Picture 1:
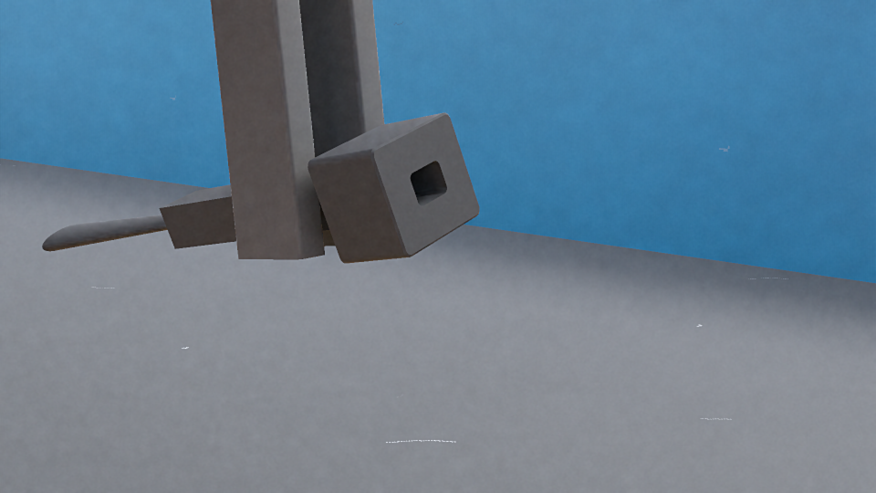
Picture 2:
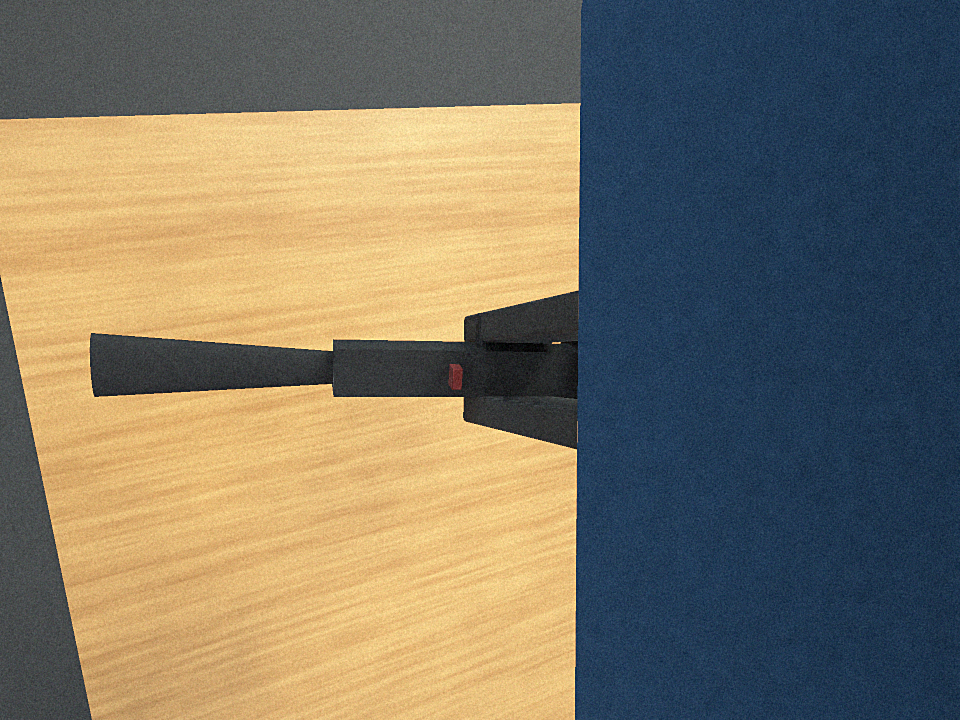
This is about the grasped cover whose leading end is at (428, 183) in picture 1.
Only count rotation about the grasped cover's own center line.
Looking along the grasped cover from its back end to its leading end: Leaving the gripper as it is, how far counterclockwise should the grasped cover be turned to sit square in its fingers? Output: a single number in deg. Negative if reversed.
15

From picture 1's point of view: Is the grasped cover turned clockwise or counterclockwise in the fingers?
Counterclockwise
